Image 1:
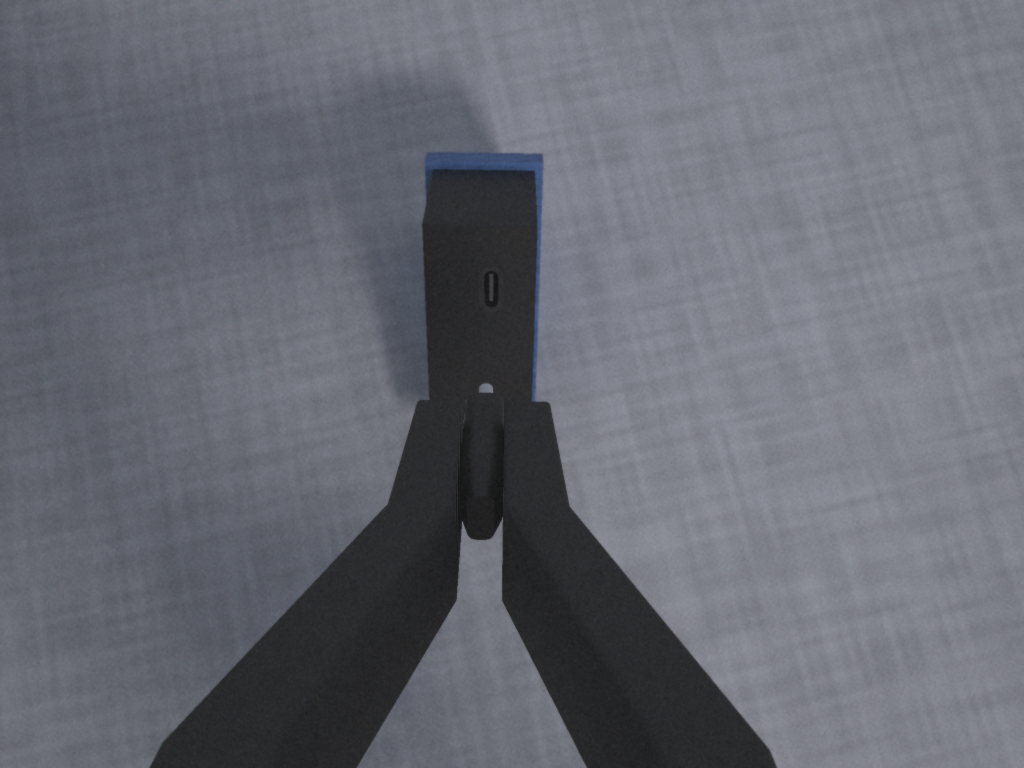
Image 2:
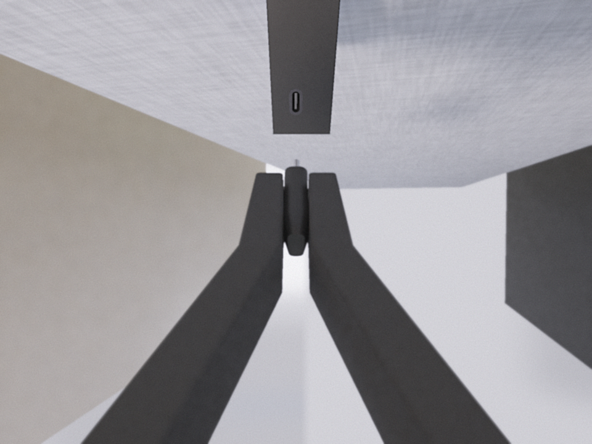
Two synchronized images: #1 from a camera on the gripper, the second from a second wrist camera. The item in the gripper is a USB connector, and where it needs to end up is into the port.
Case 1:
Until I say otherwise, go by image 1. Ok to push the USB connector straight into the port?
Yes. It's lined up and straight, so push it straight in.
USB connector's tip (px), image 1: (486, 401)
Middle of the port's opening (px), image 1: (491, 289)
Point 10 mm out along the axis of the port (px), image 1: (490, 311)
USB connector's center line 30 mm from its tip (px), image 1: (480, 512)
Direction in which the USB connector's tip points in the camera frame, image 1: [0.00, -0.55, 0.83]
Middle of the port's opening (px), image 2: (295, 102)
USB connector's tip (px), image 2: (295, 169)
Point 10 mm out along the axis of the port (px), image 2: (295, 115)
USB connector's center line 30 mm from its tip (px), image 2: (296, 242)
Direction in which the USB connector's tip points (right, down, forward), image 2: [0.00, -0.72, 0.70]
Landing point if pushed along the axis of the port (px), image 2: (295, 101)
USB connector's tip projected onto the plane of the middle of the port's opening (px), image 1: (491, 289)

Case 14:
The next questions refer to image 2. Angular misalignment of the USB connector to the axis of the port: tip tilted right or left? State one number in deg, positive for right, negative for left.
0
